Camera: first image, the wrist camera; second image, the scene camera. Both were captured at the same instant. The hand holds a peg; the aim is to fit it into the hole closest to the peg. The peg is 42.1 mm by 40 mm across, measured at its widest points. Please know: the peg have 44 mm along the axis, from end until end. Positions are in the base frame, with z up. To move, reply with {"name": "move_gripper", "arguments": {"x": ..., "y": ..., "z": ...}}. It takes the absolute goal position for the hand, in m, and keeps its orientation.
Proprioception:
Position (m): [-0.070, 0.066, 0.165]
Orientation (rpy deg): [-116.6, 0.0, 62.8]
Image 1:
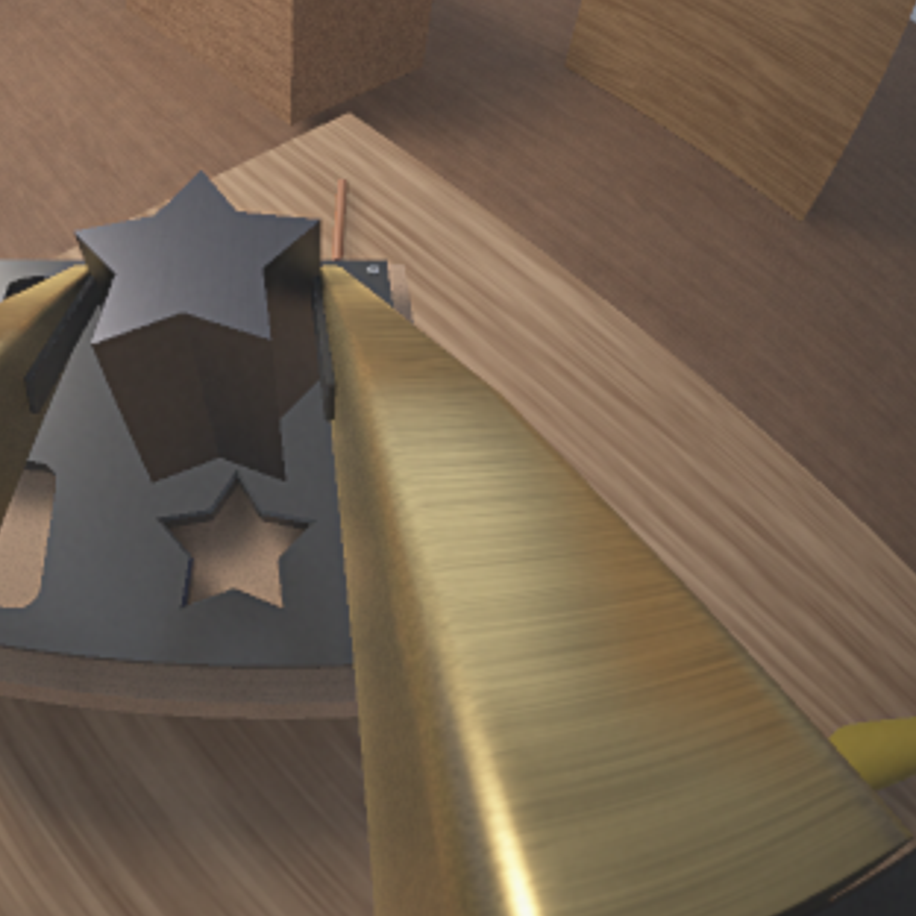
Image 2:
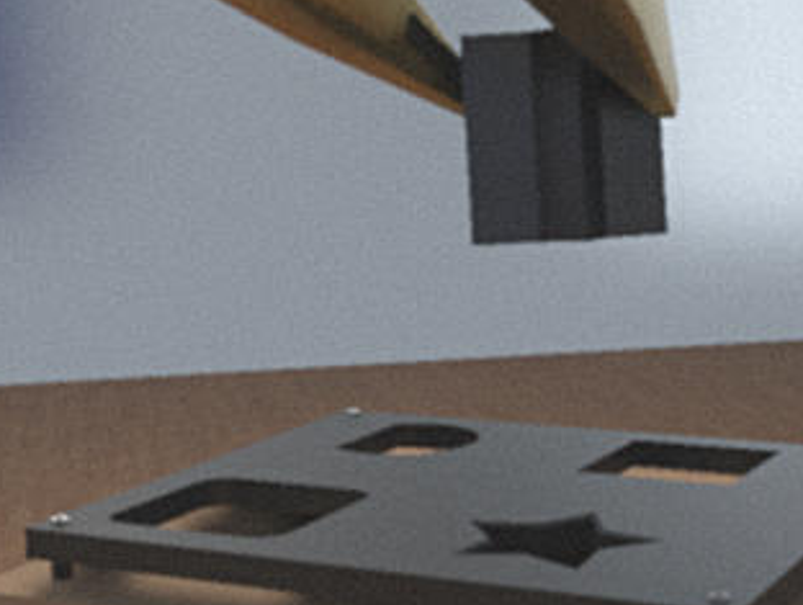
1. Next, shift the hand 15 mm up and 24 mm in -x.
{"name": "move_gripper", "arguments": {"x": -0.094, "y": 0.066, "z": 0.180}}
